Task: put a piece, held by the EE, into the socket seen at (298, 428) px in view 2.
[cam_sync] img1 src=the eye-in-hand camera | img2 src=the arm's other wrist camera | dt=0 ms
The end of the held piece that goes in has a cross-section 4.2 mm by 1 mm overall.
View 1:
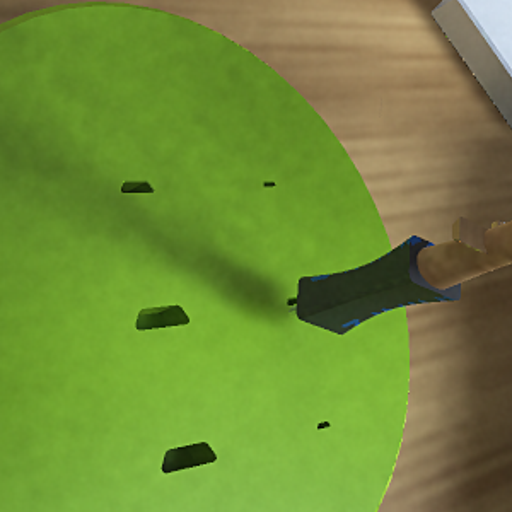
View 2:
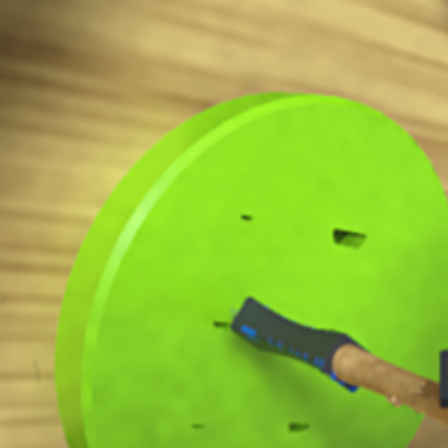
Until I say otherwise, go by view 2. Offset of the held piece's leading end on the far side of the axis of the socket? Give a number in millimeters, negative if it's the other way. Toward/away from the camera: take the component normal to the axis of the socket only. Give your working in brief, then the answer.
View 2: tip at (237,316), socket at (298,428)
View 1: tip at (299,313), socket at (137,186)
Let g be the gap along the axis, d the offset away from view 2's camera, and s the offset downward in view 2
s ≈ -12.2 mm
In view 2 it looks -16.3 mm out along the axis: 0.74 g + 0.68 d + 0.04 s = -16.3
In view 1 it looks 10.2 mm out along the axis: 0.61 g - 0.61 d + 0.51 s = 10.2
Solving: g = 1.8 mm, d = -25.2 mm
So: -25.2
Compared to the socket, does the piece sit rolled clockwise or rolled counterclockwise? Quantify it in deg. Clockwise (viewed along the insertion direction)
clockwise, 22°
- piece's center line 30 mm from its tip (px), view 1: (470,256)
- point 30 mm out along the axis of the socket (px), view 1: (287,99)
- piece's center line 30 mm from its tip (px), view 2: (377,375)
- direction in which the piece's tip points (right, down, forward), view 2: [-0.56, -0.33, 0.76]
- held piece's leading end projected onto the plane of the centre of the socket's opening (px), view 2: (231,313)
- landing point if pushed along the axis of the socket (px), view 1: (291,316)
